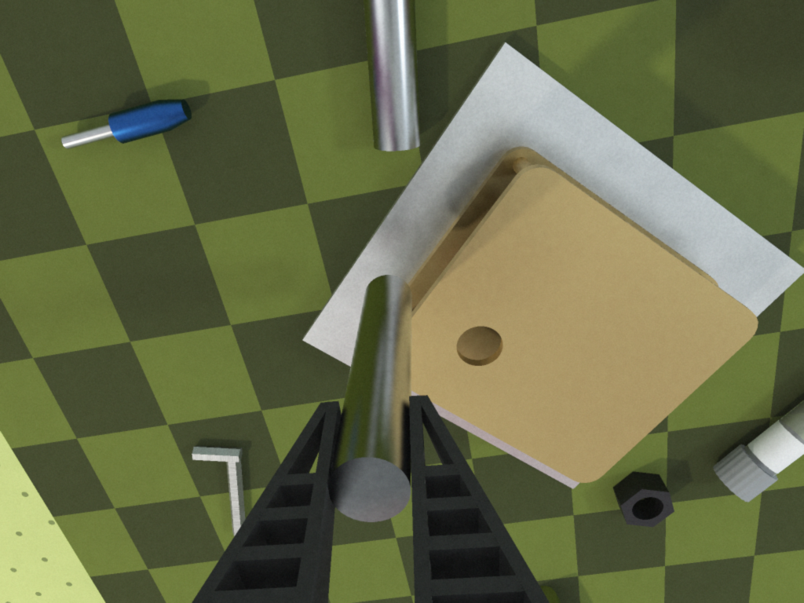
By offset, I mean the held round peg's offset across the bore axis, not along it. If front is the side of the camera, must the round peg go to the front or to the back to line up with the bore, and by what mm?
To the back, 20 mm.
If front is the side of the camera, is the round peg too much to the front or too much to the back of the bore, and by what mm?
Too much to the front, 20 mm.
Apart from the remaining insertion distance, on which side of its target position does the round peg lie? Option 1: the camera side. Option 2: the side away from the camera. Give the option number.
1
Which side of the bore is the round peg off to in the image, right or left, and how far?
Left, 25 mm
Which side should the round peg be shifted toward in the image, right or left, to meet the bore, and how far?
Right, 25 mm
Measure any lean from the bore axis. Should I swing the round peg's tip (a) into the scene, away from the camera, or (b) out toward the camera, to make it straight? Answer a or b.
b
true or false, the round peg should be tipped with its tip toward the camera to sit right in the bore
true
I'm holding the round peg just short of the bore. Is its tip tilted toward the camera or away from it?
Away from the camera.
